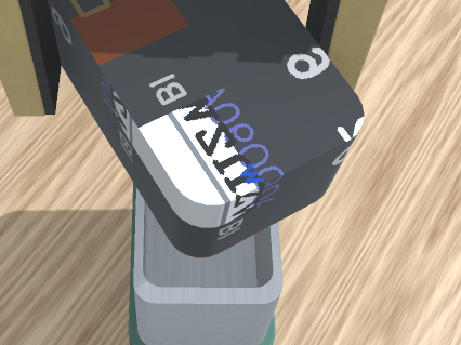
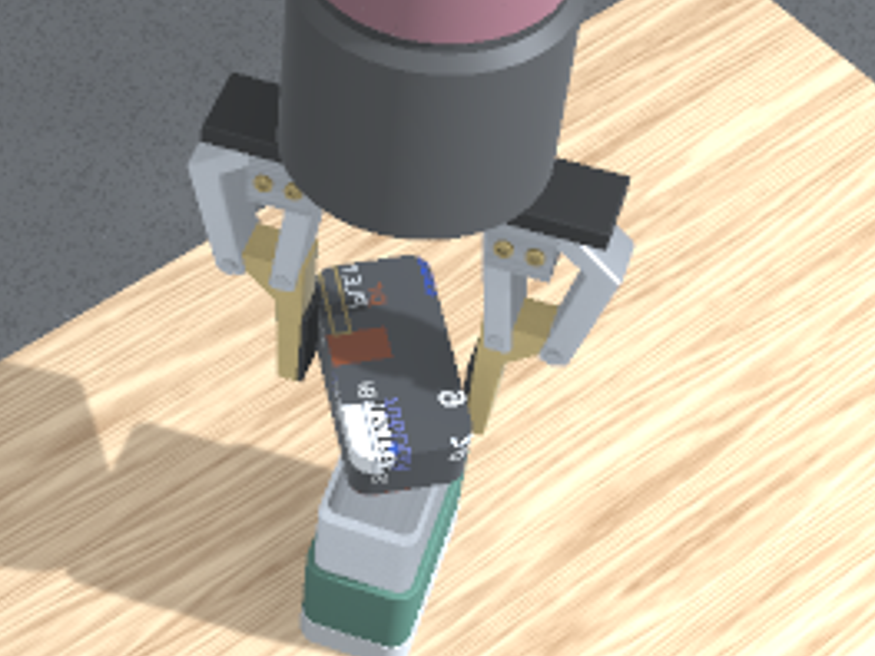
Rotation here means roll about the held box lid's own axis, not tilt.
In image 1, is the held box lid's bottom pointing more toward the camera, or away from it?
Away
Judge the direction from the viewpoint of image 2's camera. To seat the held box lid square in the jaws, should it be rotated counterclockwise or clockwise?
Clockwise
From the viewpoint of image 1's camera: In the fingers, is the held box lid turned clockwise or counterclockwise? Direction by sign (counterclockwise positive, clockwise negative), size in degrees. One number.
+30
